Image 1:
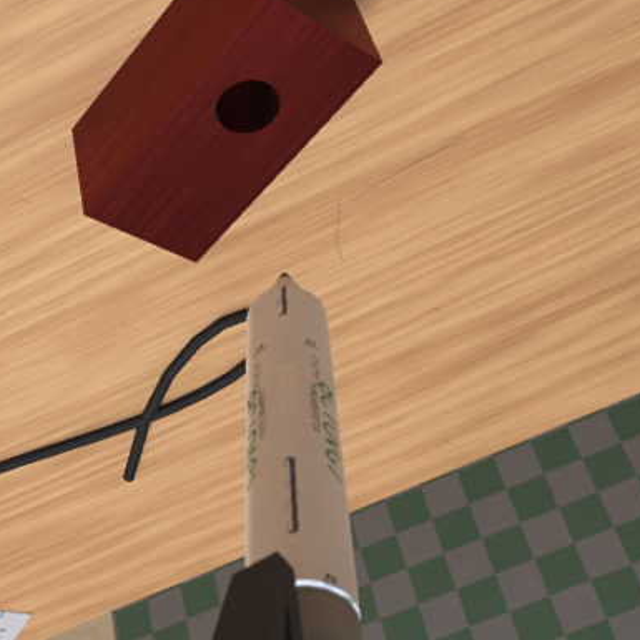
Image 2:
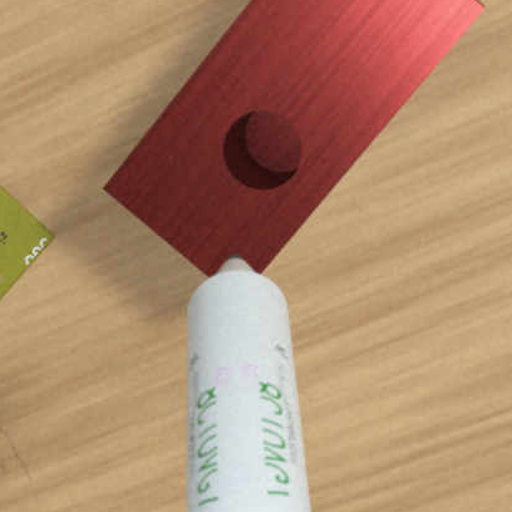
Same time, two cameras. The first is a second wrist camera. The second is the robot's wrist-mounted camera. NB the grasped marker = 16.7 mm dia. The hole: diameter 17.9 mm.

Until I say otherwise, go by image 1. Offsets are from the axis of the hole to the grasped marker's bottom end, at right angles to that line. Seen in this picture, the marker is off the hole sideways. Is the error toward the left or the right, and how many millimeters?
Toward the left, 3.3 mm
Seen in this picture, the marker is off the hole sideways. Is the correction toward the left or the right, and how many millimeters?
Toward the right, 3.3 mm
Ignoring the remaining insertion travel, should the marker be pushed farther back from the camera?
Yes.
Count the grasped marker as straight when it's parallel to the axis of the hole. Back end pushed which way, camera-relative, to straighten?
Away from the camera.
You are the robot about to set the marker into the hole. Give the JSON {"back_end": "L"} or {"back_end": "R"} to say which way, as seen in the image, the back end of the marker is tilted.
{"back_end": "L"}
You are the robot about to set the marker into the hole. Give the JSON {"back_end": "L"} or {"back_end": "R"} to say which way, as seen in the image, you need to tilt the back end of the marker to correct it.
{"back_end": "R"}
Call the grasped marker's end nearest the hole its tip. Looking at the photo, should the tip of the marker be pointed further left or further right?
It should be pointed further left.
